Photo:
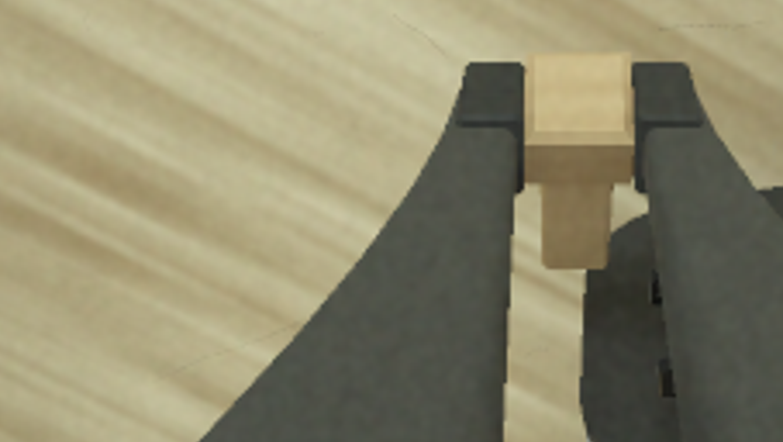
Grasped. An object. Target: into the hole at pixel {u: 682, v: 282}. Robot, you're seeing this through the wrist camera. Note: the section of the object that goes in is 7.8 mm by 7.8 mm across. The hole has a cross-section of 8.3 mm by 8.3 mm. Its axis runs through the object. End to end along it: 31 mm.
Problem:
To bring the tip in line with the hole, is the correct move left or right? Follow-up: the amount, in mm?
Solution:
12 mm right
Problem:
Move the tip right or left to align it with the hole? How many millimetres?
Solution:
12 mm right
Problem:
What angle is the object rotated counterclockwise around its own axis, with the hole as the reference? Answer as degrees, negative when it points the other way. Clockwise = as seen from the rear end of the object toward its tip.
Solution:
0
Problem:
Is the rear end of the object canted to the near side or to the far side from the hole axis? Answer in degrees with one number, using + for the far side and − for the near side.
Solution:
-31
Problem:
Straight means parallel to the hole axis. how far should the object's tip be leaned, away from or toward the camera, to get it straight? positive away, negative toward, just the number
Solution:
-31°
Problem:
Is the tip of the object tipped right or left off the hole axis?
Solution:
Left
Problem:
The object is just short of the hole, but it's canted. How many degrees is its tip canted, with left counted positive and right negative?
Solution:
+8°
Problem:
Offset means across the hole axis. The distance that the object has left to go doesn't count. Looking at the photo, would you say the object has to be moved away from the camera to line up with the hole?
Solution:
Yes
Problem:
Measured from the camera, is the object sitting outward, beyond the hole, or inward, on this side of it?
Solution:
Inward
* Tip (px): [574, 239]
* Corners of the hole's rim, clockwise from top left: [649, 268], [714, 259], [718, 298], [650, 307]
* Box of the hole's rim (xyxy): [649, 259, 718, 307]
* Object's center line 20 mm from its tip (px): [577, 148]
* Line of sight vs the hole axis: 56°
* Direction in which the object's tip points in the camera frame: [0.00, 0.66, 0.75]
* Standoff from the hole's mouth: 12 mm
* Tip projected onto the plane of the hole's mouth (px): [593, 325]
